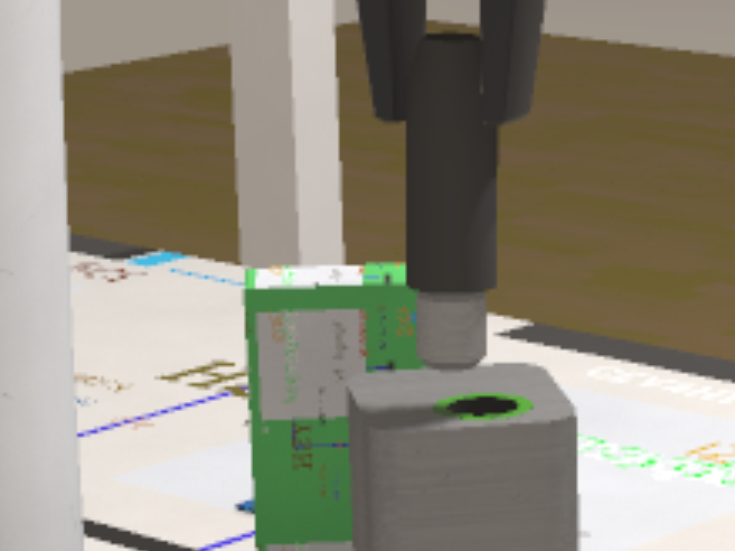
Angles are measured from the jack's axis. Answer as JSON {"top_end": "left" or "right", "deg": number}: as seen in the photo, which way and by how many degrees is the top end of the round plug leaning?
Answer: {"top_end": "right", "deg": 2}

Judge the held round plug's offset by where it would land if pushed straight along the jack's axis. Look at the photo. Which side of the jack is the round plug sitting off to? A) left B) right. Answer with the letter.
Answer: A

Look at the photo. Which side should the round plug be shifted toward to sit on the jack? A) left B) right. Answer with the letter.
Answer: B
